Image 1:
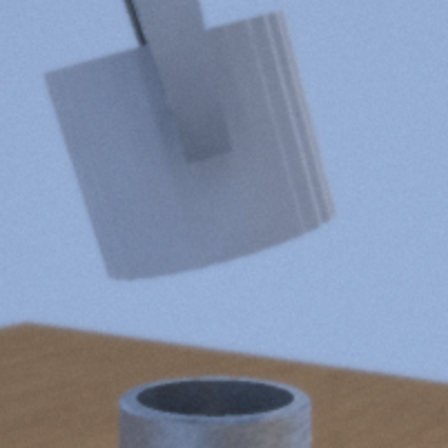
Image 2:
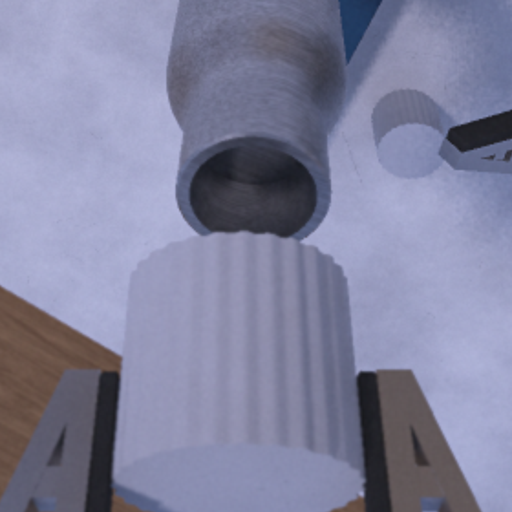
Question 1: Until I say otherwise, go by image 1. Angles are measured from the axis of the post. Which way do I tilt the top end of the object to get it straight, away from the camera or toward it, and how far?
Away from the camera, 3 degrees

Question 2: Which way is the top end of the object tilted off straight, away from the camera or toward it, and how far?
Toward the camera, 3 degrees

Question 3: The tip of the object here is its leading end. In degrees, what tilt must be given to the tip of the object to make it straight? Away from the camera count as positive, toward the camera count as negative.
-3°

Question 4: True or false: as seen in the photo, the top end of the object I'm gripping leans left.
True

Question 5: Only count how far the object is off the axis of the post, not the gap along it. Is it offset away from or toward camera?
Away

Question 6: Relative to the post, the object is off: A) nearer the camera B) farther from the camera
B

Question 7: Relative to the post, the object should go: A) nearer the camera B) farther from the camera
A

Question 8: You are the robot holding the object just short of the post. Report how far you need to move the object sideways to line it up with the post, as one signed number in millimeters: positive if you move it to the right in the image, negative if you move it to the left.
-0.7 mm

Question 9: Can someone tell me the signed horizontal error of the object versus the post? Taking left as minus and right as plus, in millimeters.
+0.7 mm
